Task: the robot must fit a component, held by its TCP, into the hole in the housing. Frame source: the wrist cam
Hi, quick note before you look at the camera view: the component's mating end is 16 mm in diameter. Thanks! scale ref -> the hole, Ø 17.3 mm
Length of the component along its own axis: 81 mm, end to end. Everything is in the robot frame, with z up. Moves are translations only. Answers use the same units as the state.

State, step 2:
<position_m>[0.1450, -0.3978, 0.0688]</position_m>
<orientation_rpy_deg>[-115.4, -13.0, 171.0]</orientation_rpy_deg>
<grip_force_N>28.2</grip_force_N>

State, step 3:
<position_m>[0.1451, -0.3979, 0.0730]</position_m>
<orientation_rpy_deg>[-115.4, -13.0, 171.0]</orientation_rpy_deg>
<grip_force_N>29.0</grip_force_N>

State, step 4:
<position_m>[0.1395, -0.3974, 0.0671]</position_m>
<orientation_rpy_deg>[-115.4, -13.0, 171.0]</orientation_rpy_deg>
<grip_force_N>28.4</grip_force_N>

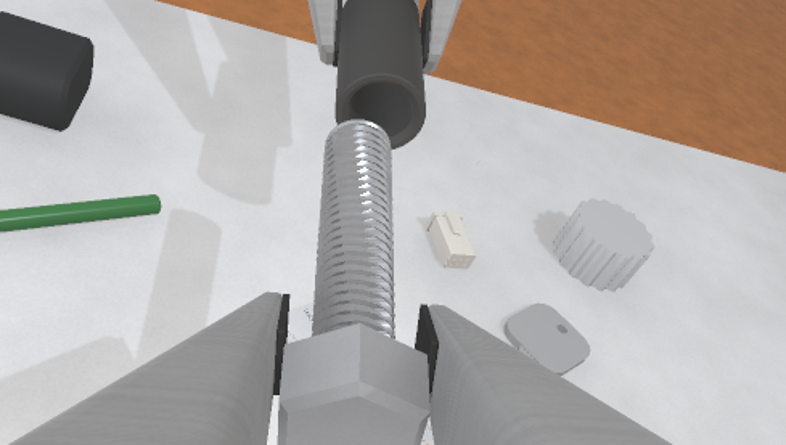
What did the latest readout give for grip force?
28.4 N

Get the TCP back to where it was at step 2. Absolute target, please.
[0.1450, -0.3978, 0.0688]

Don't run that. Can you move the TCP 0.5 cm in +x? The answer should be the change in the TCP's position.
[0.0050, 0.0000, 0.0000]
